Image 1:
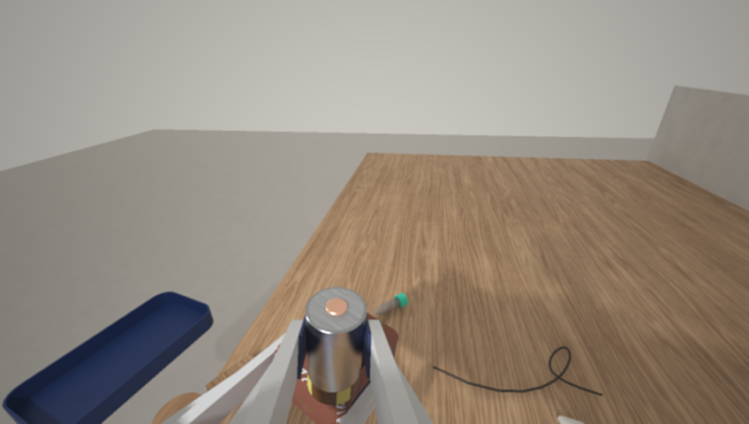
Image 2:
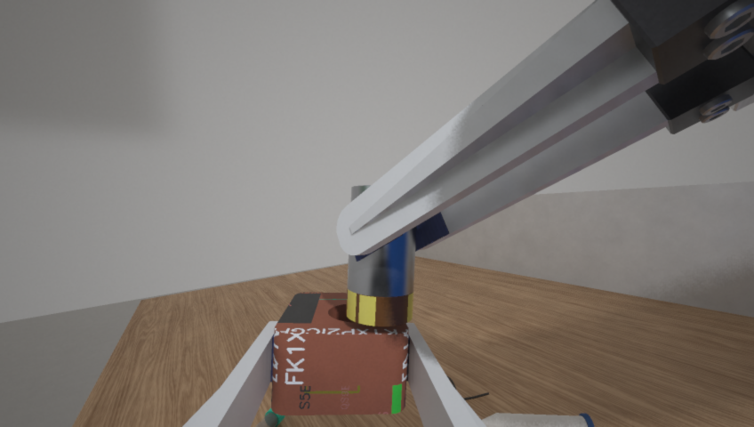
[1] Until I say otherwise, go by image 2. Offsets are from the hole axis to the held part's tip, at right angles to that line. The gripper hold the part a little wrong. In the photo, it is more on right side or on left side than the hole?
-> Right side

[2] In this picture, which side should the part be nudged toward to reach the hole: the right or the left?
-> It should be nudged toward the left.

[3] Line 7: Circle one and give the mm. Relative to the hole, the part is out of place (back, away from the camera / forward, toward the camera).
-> Forward, toward the camera, 15.6 mm

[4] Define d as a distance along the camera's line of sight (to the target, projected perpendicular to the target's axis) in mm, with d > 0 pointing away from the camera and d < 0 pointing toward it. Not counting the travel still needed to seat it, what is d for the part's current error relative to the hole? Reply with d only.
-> -15.6

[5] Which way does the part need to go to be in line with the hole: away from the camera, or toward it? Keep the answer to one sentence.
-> It needs to go away from the camera.
